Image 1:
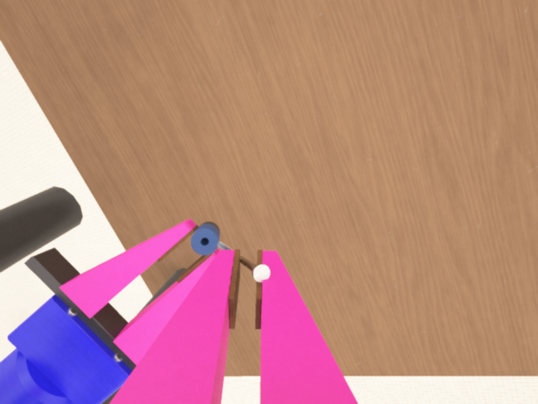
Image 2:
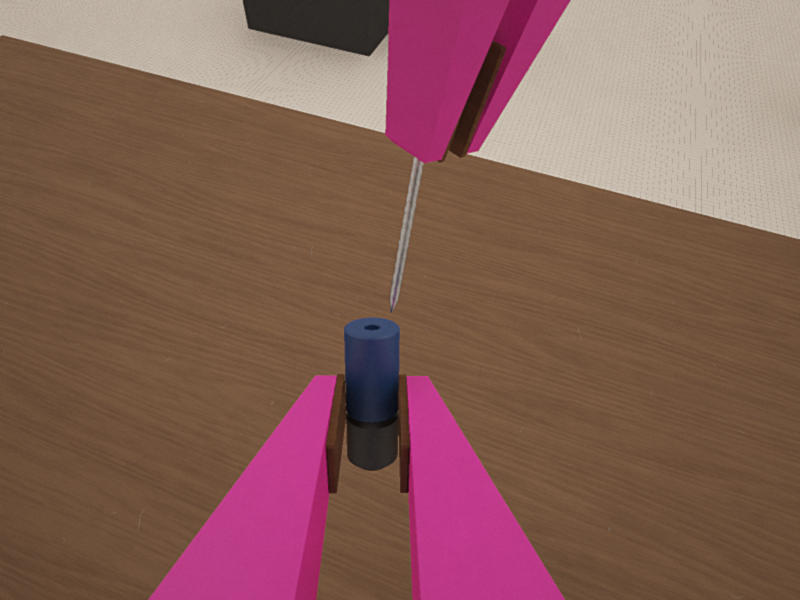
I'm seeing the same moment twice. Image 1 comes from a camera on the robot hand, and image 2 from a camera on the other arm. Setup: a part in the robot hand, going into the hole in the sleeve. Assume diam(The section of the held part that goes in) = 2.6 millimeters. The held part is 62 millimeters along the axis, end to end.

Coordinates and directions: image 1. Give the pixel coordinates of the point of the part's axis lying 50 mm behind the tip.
(250, 265)
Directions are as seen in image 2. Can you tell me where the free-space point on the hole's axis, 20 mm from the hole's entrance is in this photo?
(371, 245)
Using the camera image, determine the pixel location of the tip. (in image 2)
(391, 312)
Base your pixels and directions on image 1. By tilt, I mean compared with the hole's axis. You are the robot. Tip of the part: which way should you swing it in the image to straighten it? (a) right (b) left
a
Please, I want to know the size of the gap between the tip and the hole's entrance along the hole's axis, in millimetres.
2.0 mm
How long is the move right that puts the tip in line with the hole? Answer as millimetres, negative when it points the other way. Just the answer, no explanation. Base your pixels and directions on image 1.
-6.6
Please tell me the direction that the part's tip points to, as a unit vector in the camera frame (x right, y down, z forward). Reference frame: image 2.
[-0.18, 0.97, 0.14]
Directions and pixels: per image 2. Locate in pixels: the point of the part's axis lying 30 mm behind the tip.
(413, 191)
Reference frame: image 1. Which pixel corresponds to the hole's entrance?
(204, 241)
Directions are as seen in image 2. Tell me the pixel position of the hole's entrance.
(371, 326)
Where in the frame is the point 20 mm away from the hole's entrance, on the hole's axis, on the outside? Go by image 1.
(201, 248)
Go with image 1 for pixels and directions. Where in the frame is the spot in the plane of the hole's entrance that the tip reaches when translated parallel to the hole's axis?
(218, 242)
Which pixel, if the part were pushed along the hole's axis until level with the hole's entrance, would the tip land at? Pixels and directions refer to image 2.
(391, 320)
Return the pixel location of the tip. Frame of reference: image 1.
(218, 243)
